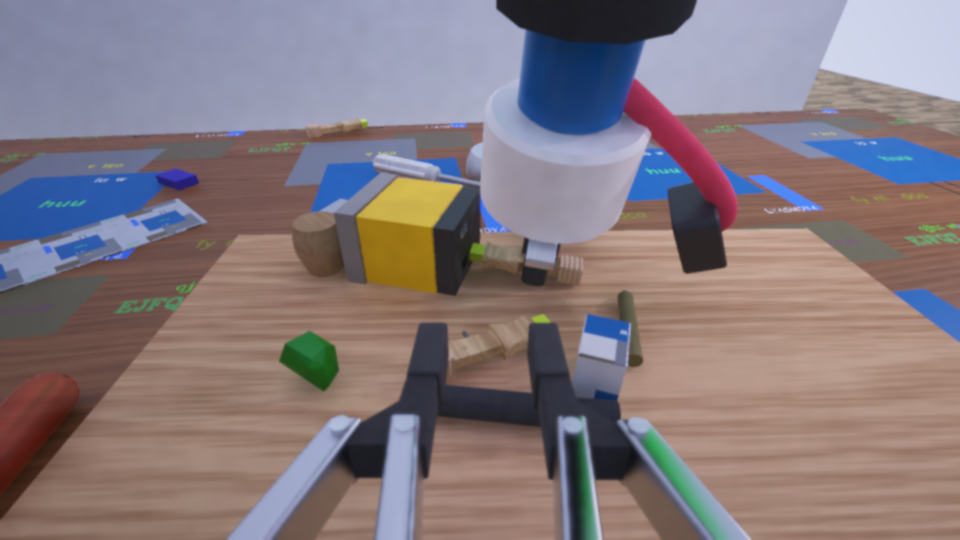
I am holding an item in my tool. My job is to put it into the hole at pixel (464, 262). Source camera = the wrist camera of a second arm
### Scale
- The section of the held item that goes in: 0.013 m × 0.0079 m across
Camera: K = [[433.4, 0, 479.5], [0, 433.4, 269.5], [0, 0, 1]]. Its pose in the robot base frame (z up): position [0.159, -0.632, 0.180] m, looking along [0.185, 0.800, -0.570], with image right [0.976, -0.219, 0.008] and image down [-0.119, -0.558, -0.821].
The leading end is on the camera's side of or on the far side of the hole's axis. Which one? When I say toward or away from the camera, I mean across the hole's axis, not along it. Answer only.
Far side
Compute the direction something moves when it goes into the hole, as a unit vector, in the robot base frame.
[-0.89, 0.46, 0.00]
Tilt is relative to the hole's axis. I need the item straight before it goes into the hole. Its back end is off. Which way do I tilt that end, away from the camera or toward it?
Toward the camera.
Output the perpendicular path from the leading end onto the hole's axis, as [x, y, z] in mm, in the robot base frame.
[-6.3, -12.1, -0.3]
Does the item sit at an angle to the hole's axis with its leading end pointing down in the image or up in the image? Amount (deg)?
Up, 1.4 degrees
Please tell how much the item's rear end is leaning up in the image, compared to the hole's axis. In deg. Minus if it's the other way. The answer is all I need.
-1.4
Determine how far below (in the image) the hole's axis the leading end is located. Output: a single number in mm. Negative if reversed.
-8
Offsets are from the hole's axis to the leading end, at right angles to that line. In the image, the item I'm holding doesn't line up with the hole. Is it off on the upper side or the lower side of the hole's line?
upper
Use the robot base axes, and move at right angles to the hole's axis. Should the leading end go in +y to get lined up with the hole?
No
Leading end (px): [471, 252]
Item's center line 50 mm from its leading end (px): [541, 264]
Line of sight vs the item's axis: 82.8 degrees
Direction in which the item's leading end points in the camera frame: [-0.98, -0.18, 0.10]
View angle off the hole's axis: 75.9 degrees
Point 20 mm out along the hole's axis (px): [492, 267]
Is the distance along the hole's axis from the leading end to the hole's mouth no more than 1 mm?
Yes
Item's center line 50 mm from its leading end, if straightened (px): [541, 262]
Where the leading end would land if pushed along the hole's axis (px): [470, 252]
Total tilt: 6.4 degrees
